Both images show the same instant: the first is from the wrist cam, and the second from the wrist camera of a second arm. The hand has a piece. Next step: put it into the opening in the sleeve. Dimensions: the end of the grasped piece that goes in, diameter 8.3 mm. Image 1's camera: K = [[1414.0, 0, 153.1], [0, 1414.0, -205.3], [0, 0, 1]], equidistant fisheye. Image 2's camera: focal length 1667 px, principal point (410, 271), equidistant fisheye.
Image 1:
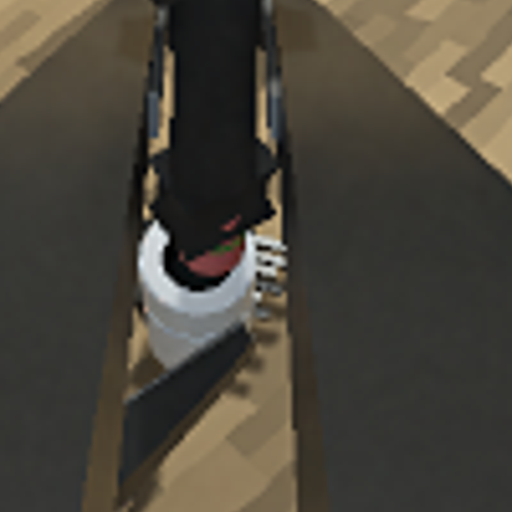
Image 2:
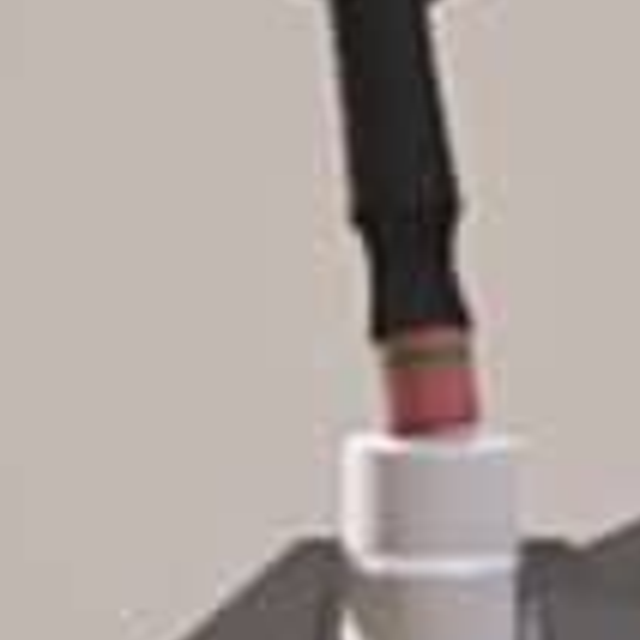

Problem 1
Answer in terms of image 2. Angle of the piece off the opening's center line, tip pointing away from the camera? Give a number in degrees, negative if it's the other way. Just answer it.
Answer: -6
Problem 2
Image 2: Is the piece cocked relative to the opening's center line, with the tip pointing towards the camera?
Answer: Yes
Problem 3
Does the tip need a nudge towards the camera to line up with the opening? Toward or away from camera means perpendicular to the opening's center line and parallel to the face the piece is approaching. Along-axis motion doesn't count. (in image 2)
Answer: Yes
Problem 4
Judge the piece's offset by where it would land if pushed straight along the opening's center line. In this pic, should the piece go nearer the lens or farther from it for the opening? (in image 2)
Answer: Nearer
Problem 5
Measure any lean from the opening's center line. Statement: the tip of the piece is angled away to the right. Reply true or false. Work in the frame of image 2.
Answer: true
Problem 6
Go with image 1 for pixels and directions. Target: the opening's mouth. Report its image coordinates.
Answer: (198, 258)
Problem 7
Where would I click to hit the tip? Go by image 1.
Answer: (211, 248)
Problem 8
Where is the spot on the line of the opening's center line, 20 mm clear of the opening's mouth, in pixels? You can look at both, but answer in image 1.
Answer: (196, 193)
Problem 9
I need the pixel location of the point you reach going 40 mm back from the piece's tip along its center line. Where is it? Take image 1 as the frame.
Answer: (214, 43)
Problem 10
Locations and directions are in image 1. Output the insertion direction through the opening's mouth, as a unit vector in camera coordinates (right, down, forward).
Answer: [0.04, 0.65, 0.76]
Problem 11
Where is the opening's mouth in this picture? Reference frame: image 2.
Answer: (433, 440)
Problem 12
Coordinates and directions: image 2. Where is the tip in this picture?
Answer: (434, 430)
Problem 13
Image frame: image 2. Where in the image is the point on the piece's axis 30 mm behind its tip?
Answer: (390, 100)
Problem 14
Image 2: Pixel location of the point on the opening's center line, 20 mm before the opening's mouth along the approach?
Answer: (434, 209)
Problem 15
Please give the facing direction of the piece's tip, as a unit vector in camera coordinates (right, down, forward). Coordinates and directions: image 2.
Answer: [0.13, 0.98, -0.16]
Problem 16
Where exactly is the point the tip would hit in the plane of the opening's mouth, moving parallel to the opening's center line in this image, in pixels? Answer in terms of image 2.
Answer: (434, 439)
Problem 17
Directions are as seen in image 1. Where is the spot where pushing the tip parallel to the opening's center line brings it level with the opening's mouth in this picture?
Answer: (211, 250)
